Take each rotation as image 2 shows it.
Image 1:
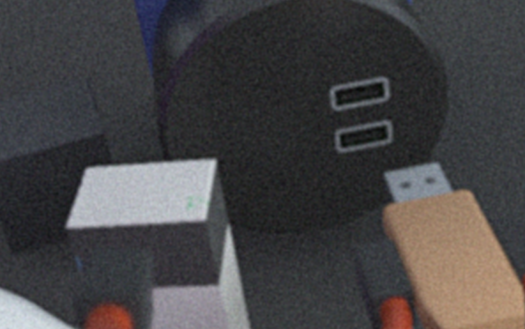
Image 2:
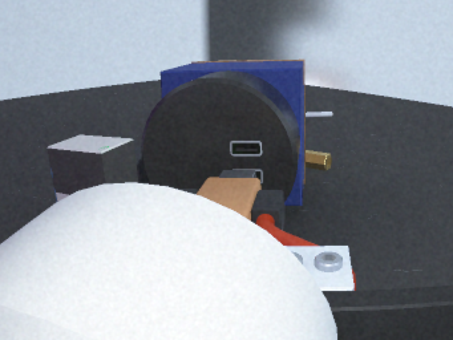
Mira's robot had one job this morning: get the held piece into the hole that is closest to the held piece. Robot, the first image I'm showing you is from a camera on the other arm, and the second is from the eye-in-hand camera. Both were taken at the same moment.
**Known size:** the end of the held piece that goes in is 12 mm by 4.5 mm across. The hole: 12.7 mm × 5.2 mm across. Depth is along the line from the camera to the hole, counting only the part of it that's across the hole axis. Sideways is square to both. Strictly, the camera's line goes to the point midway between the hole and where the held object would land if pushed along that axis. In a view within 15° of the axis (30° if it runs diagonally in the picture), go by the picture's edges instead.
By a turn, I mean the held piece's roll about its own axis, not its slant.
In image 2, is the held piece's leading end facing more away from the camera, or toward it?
Away
